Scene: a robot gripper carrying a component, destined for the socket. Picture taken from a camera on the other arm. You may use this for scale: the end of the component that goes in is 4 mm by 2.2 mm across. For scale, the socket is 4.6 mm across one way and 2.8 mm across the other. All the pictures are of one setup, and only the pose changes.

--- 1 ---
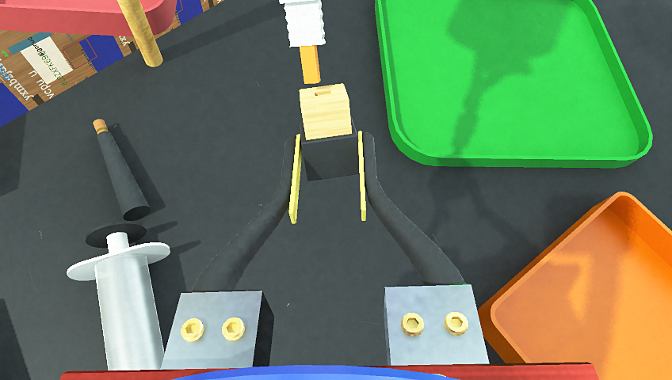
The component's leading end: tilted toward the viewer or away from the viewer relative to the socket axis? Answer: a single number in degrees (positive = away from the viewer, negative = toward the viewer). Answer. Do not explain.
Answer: -8.0
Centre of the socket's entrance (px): (322, 92)
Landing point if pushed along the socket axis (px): (314, 93)

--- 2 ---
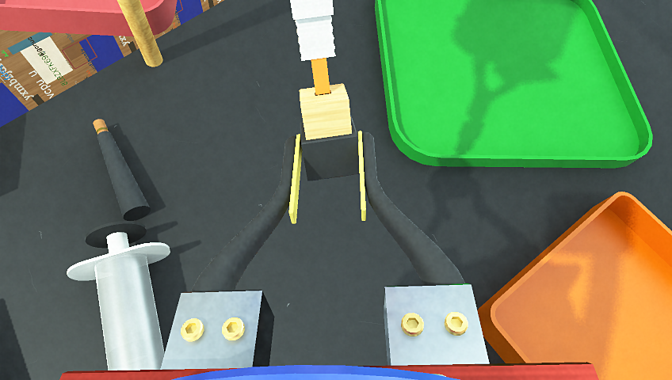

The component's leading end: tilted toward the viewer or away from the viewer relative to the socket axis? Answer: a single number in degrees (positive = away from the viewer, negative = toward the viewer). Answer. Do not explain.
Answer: 0.0
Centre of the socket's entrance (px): (322, 92)
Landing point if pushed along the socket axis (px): (322, 92)
